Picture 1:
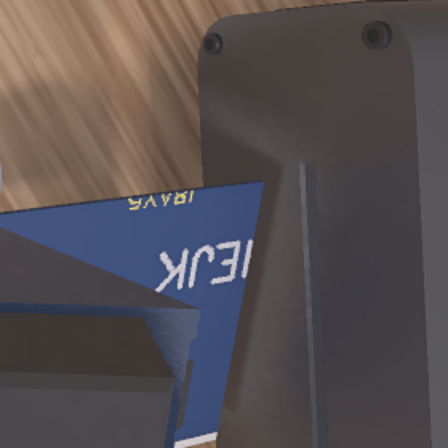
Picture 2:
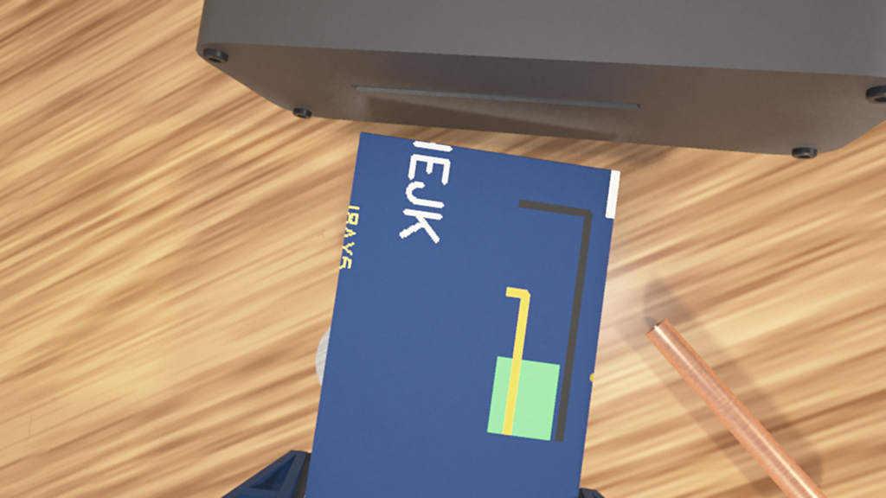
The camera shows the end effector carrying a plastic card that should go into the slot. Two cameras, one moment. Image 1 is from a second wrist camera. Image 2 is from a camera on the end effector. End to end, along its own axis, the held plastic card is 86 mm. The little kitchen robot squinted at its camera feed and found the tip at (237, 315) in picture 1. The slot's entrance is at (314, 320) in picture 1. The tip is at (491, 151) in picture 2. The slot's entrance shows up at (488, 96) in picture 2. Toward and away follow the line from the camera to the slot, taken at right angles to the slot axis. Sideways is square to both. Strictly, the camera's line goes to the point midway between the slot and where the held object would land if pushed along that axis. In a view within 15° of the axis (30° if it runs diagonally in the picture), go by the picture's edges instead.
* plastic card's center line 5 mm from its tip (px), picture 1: (215, 319)
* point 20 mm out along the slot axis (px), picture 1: (223, 338)
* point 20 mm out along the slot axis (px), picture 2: (473, 198)
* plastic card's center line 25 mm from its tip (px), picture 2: (474, 272)
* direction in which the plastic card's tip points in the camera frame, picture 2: [0.14, -0.99, 0.06]
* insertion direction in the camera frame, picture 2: [0.14, -0.99, 0.06]
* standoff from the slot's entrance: 9 mm
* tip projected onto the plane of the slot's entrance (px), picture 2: (496, 110)
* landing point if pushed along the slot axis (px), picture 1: (274, 308)

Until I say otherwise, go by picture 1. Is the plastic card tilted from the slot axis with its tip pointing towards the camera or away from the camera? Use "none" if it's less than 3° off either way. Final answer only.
none

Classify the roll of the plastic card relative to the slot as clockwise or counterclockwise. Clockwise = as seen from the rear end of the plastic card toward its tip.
clockwise

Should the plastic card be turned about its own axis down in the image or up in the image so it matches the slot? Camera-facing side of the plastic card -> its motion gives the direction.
up

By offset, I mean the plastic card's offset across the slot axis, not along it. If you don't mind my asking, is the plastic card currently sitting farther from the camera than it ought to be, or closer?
farther

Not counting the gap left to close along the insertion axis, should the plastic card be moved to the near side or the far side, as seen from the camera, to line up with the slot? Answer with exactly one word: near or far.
near

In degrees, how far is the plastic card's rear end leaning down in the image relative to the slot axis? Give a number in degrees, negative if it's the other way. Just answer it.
0

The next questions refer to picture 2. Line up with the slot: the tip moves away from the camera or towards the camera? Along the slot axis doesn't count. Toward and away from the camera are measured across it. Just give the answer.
towards

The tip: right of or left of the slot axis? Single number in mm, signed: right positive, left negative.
2

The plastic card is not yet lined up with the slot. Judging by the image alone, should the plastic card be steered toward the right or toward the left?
Toward the left
